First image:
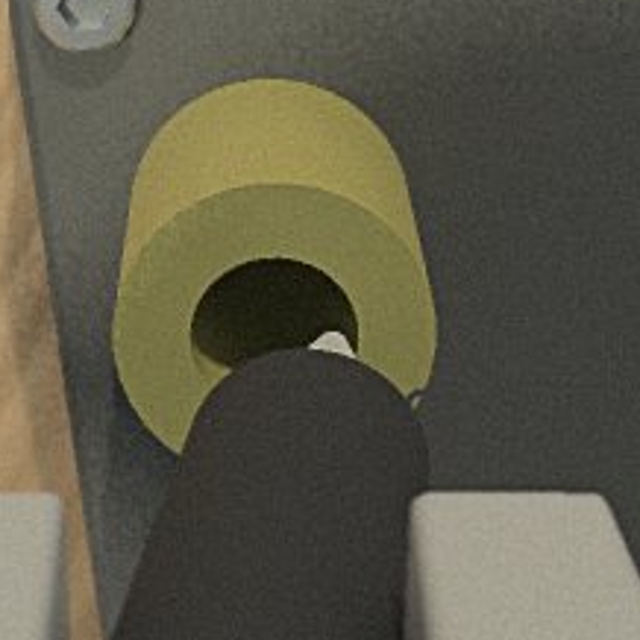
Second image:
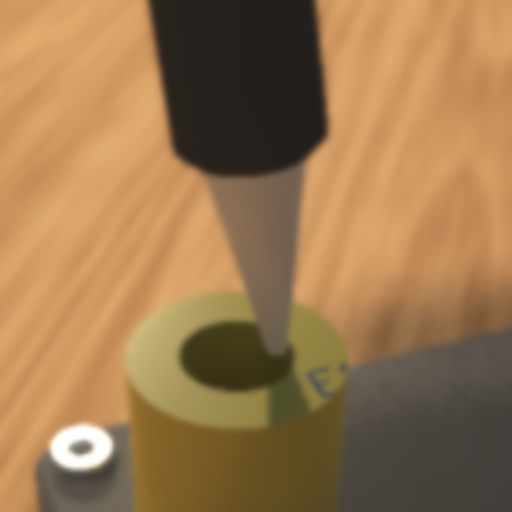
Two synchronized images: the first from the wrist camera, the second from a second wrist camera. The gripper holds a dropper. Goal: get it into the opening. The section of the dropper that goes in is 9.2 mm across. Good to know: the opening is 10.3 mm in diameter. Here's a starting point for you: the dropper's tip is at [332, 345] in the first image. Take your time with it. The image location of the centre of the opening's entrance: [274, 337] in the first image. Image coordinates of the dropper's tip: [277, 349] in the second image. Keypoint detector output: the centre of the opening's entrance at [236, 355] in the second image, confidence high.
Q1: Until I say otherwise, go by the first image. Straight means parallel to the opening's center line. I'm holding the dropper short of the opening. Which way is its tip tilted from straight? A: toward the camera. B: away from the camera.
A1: B
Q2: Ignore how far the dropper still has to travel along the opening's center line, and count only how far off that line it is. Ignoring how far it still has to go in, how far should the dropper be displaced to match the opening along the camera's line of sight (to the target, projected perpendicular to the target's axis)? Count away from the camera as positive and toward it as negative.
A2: -1 mm
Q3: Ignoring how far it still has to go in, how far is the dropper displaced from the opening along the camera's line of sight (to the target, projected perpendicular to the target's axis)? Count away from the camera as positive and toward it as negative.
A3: +1 mm
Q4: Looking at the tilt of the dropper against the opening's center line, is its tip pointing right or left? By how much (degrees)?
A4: Right, 6 deg
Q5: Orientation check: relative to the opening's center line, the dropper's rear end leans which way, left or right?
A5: Left
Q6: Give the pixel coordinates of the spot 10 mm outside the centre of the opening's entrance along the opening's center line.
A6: [276, 402]
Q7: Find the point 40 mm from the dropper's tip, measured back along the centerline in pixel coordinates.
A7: [273, 615]
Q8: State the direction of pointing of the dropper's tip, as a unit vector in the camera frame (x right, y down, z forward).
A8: [0.11, -0.29, 0.95]
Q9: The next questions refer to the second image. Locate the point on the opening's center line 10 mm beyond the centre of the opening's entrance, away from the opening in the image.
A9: [237, 260]
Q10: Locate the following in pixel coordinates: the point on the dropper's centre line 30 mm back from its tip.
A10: [236, 31]
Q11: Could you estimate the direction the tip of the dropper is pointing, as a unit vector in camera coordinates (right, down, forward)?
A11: [0.15, 0.77, 0.62]
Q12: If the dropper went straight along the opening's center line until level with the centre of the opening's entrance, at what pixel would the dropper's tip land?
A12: [277, 351]
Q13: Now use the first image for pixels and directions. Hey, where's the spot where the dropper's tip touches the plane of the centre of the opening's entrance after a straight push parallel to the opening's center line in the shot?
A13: [332, 344]
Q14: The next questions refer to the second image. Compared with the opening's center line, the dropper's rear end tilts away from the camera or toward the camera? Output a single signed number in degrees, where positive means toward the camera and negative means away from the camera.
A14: -3
